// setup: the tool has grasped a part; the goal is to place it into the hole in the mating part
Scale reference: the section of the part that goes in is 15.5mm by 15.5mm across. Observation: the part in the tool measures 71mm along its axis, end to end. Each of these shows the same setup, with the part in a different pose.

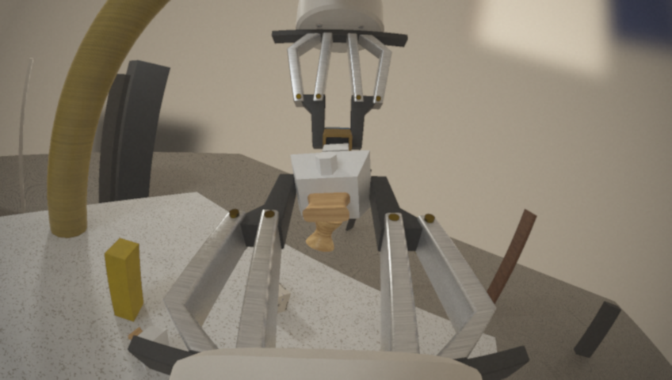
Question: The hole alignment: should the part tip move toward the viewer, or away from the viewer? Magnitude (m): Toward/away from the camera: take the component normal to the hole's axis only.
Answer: toward, 0.002 m

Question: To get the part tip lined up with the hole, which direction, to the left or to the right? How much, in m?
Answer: 0.000 m

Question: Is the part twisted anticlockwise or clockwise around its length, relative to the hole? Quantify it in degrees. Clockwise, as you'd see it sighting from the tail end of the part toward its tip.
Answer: anticlockwise, 6°

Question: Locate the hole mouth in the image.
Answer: (337, 148)

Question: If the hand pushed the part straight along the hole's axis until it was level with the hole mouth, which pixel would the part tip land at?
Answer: (337, 151)

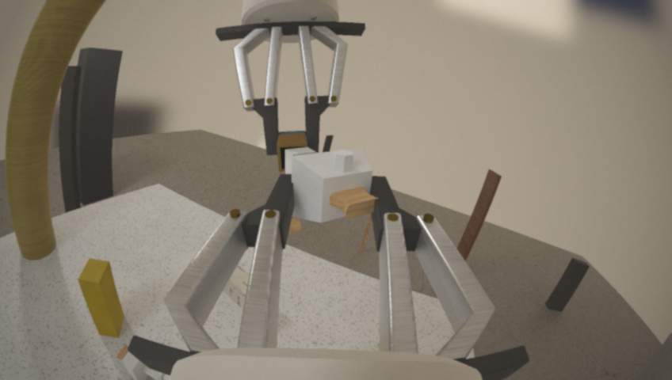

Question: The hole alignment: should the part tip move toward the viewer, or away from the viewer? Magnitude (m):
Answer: 0.000 m

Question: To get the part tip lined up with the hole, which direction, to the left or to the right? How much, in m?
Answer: left, 0.002 m

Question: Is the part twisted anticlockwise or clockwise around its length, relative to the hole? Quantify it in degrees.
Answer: clockwise, 5°

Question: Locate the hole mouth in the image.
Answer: (292, 157)

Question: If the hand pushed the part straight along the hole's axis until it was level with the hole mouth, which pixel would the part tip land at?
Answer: (295, 157)
